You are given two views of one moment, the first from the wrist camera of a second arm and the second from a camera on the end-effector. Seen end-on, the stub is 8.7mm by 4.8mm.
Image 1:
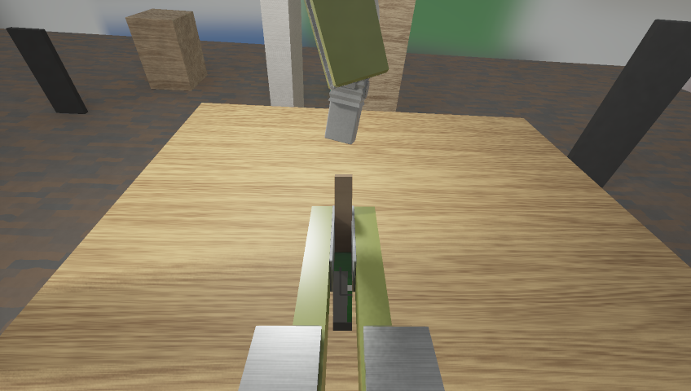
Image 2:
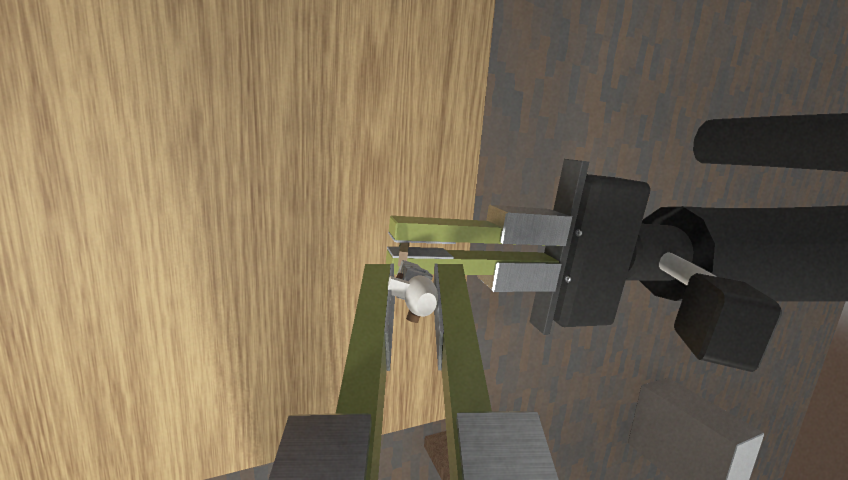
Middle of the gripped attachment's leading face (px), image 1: (340,139)
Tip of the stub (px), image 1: (343,175)
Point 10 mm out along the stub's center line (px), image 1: (343,155)
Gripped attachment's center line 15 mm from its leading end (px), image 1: (346,106)
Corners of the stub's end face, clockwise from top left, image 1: (334,174), (352,174), (352,176), (334,176)
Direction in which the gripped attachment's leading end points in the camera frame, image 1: [-0.19, 0.88, 0.43]
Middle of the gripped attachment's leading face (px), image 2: (406,274)
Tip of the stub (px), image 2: (402,259)
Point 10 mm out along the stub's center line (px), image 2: (402,265)
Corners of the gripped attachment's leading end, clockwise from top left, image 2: (401,259), (418,264), (410,288), (394,283)
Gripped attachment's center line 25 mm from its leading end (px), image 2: (413,284)
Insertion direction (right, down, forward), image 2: [-0.02, -0.26, 0.96]
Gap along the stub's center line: 17.9 mm
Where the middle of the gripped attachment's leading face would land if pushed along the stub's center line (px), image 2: (407,262)
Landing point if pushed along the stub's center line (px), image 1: (339,176)

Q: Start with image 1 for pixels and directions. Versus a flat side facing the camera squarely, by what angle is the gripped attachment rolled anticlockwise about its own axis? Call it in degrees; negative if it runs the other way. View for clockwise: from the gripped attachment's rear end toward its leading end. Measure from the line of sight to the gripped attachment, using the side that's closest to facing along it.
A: -12

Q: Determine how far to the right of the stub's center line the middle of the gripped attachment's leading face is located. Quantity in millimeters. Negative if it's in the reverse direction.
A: -1.8

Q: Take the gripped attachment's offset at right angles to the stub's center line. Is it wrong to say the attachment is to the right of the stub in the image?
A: Yes

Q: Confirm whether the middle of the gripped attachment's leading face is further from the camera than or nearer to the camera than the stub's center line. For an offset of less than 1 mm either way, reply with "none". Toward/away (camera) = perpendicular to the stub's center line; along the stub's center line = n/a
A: Nearer

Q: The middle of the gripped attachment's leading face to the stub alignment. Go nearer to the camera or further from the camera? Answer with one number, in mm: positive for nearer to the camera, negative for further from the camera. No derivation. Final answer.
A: -2.6

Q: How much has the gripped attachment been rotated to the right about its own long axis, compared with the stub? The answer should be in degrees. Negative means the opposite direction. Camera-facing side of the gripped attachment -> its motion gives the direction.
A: -13

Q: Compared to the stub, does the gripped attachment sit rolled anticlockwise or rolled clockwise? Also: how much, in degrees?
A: 13° clockwise

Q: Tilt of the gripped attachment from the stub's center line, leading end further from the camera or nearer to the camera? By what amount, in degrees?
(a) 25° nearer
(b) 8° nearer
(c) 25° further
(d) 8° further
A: d

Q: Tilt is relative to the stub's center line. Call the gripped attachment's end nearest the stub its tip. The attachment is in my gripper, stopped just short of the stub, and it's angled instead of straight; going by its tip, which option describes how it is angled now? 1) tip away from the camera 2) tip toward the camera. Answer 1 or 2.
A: 1

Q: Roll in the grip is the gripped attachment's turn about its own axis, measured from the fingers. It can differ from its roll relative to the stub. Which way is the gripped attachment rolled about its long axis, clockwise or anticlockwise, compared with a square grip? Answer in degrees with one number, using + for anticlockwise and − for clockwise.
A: -18

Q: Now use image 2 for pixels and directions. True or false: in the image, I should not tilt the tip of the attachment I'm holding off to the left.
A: True

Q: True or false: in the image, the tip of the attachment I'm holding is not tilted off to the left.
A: False
